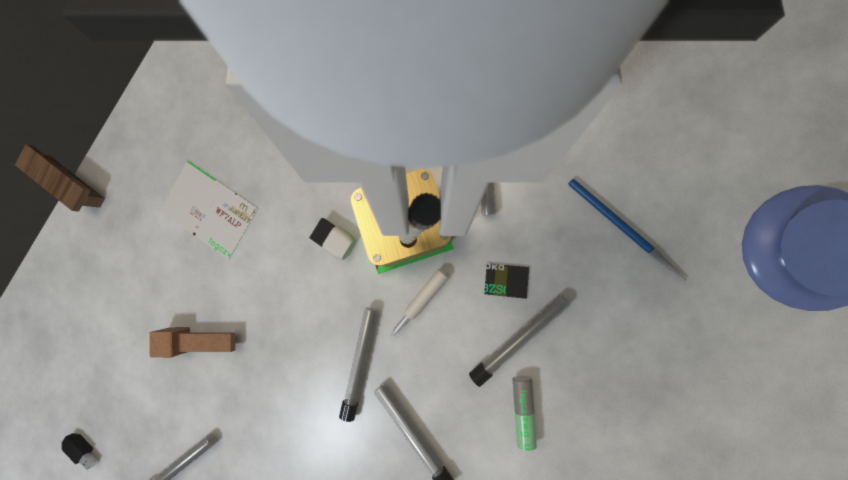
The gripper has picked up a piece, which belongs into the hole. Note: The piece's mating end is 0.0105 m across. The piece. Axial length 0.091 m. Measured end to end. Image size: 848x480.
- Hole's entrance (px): (408, 239)
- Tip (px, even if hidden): (406, 235)
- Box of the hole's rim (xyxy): [399, 230, 416, 247]
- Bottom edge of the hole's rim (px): (408, 247)
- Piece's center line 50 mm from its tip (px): (415, 224)
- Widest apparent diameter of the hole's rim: 17 px
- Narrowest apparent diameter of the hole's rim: 17 px
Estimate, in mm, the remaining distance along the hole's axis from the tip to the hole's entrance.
Can't tell exactly when looking along the axis: probably 12 to 40 mm. A look from the side would settle it.
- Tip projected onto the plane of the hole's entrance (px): (408, 239)
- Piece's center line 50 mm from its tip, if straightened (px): (402, 224)
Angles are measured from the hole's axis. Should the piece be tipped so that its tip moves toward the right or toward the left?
Its tip should move toward the right.
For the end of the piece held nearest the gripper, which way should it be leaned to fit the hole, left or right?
left
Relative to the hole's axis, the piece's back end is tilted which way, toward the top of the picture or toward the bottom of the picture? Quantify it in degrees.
Up, 1 degree
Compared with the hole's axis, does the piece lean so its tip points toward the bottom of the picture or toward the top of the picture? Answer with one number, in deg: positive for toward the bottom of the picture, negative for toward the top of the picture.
1
